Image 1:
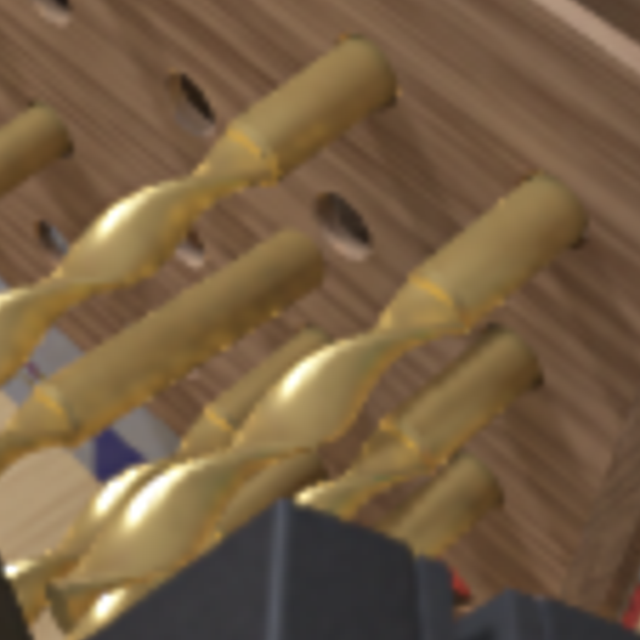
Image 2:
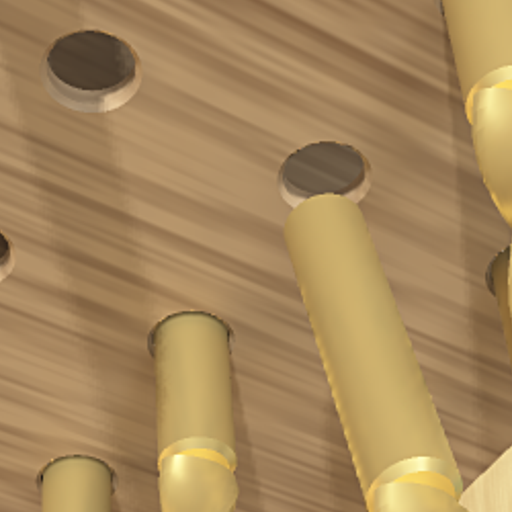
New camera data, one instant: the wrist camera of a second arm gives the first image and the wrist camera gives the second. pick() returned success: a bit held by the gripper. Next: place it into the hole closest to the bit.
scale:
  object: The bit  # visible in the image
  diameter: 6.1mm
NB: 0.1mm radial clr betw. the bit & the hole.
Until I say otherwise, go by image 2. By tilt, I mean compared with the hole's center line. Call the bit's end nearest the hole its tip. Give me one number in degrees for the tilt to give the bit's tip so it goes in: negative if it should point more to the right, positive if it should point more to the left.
-7°

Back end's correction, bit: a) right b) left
b

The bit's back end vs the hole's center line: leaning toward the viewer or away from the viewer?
toward

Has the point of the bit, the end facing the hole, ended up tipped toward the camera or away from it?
Away from it
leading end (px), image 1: (304, 256)
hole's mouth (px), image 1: (342, 225)
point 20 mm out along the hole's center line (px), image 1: (181, 349)
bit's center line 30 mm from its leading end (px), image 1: (58, 415)
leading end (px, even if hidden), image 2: (322, 224)
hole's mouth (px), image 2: (324, 178)
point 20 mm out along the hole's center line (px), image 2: (349, 369)
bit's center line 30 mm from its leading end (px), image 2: (413, 492)
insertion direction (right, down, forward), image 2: [-0.08, -0.74, 0.66]
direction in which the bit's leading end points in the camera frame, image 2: [-0.18, -0.64, 0.75]
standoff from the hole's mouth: 4.6 mm
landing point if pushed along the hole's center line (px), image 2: (317, 184)
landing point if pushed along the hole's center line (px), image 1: (339, 229)
